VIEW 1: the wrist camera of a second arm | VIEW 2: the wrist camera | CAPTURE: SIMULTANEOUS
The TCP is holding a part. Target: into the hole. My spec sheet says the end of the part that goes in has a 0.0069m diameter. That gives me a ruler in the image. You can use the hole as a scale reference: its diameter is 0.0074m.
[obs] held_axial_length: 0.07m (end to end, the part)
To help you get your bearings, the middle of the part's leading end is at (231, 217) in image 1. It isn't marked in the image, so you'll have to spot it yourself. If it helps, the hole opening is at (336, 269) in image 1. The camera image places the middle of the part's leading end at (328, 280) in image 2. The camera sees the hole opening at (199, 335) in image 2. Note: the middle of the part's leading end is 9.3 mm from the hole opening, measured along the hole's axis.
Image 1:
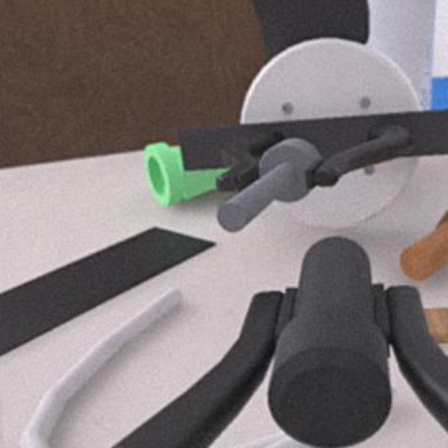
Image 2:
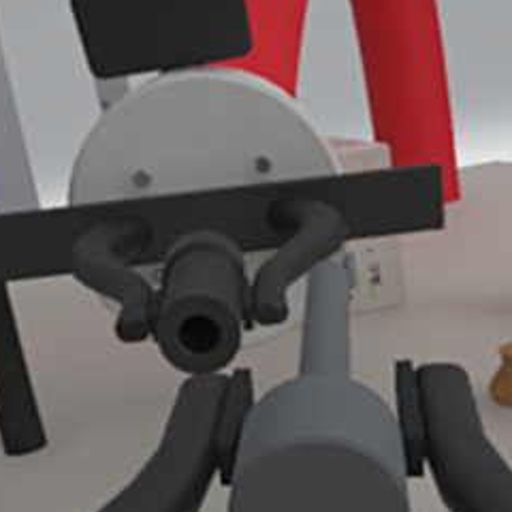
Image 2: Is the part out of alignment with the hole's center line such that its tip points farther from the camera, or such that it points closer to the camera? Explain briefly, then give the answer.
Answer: Tip at (328, 280)
50 mm back along its center line: (322, 422)
If it were straight, that would be at (371, 388)
The difference has a component of 30.1 px farther from the camera
At about 7.89 px/mm, that's 30.1 / 7.89 = 3.8 mm
Its back end leans asin(3.8 / 50) = 4° that way, so its tip points closer to the camera
Final answer: Closer
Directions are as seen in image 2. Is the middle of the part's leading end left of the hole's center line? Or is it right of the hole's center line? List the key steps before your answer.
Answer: Tip at (328, 280), hole at (199, 335)
Gap along the axis ≈ 9.3 mm
Pushed straight in, it lands at (323, 266)
Its miss has a component of 131.1 px right
Scale that way ≈ 5.7 px/mm
Offset = 131.1 / 5.7 = 23.0 mm
Final answer: Right
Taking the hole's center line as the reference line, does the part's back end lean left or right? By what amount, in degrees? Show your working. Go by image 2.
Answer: Tip at (328, 280)
50 mm back along its center line: (322, 422)
If it were straight, that would be at (371, 388)
The difference has a component of 51.1 px left
At about 8.52 px/mm, that's 51.1 / 8.52 = 6.0 mm
Its back end leans asin(6.0 / 50) = 7° that way, so its tip points right
Final answer: Left, 7 deg
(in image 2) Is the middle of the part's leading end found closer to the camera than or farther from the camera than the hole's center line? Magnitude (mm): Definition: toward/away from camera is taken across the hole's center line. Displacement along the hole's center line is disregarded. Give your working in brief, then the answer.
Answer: Image 2: tip at (328, 280), hole at (199, 335)
Image 1: tip at (231, 217), hole at (336, 269)
Let g be the gap along the axis, d the offset away from image 2's camera, and s the offset to the right in image 2
s ≈ 23.0 mm
In image 2 it looks -11.2 mm out along the axis: 0.31 g + 0.93 d - 0.21 s = -11.2
In image 1 it looks 10.3 mm out along the axis: 0.39 g - 0.91 d - 0.1 s = 10.3
Solving: g = 9.2 mm, d = -9.9 mm
Final answer: Closer, 9.9 mm
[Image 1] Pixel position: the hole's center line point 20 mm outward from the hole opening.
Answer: (337, 237)
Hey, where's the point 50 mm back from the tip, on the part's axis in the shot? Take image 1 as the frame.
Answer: (282, 177)
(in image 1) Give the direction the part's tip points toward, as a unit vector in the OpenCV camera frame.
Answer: [-0.13, 0.37, -0.92]
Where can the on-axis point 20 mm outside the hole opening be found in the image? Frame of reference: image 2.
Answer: (195, 374)
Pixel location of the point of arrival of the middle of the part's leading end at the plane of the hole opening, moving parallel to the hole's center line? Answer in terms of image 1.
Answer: (223, 231)
